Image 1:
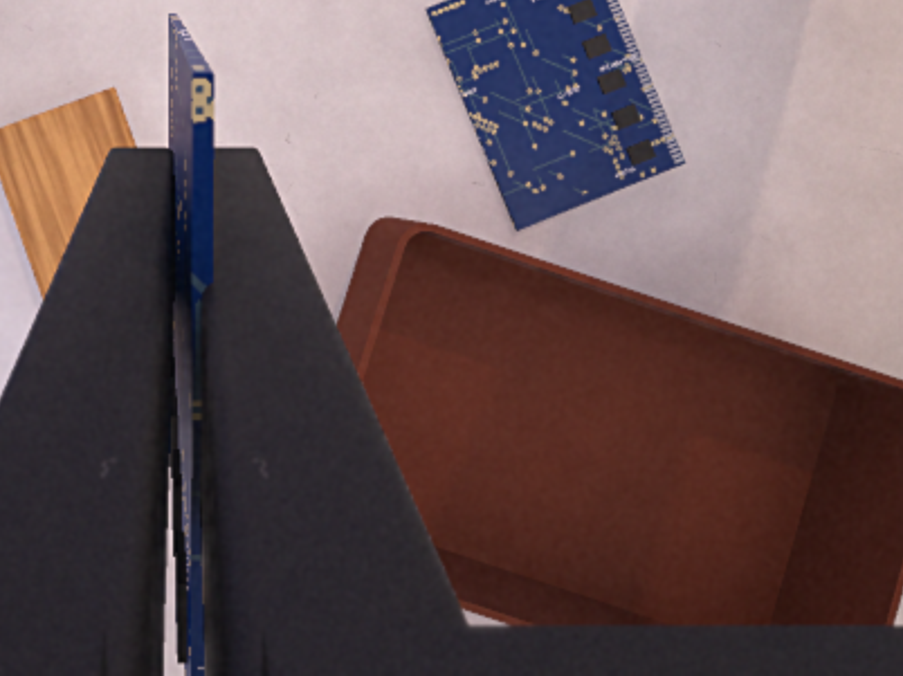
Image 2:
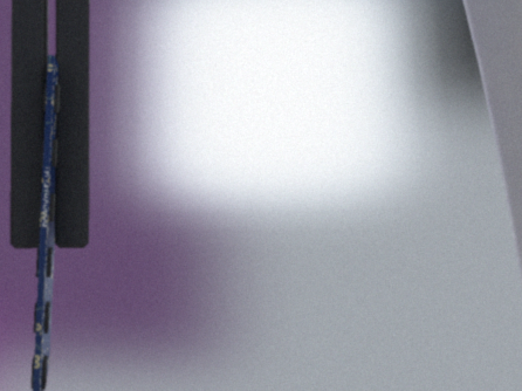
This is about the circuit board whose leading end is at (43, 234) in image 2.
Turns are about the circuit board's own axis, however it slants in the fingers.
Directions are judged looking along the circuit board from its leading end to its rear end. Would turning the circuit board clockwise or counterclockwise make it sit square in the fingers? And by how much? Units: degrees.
Counterclockwise, 2°

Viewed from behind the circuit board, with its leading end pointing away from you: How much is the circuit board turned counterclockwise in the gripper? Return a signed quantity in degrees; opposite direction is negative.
+2

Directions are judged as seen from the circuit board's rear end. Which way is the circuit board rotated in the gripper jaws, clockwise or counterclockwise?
Counterclockwise

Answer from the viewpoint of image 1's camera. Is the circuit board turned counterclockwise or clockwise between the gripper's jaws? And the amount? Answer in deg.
Counterclockwise, 2°

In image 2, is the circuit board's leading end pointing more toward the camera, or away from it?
Toward
